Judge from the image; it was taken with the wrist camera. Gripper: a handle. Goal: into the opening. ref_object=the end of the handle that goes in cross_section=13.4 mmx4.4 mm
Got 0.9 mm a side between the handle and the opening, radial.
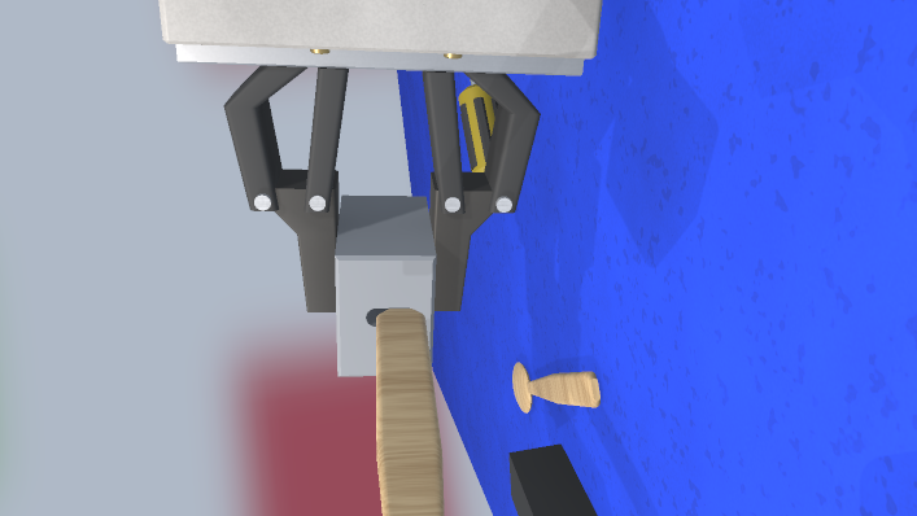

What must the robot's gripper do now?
Move the handle 2.3 mm left and 5.8 mm away from the camera. Then push it straight in.
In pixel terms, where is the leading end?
(400, 312)
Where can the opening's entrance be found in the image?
(392, 317)
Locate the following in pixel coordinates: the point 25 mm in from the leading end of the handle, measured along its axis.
(403, 361)
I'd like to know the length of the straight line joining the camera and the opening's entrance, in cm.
22.0 cm
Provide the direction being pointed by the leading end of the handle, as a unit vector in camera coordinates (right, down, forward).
[-0.12, -0.41, 0.91]
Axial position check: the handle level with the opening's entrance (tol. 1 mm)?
No
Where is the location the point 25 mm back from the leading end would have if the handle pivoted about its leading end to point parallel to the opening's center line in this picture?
(403, 362)
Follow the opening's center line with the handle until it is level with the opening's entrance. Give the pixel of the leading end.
(399, 299)
